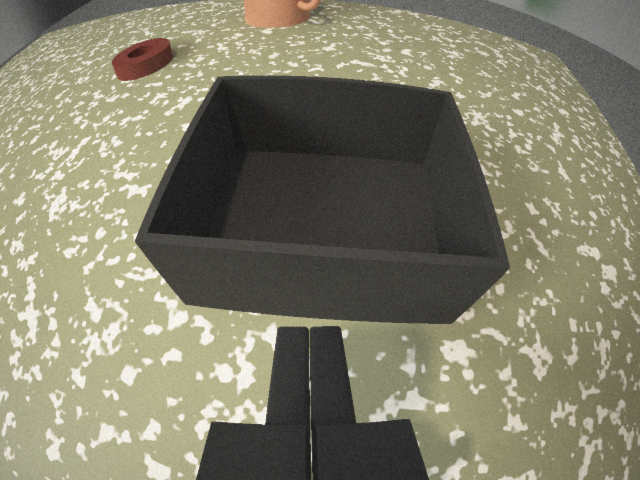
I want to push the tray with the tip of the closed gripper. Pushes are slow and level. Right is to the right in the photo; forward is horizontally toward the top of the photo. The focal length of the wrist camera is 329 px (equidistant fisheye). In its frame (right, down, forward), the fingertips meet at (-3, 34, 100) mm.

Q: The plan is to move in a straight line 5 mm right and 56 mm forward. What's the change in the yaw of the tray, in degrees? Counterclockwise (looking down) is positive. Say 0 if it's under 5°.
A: 0

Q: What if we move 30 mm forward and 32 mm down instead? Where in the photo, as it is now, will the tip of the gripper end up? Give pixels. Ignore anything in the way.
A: (310, 299)

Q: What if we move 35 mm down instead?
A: (309, 367)
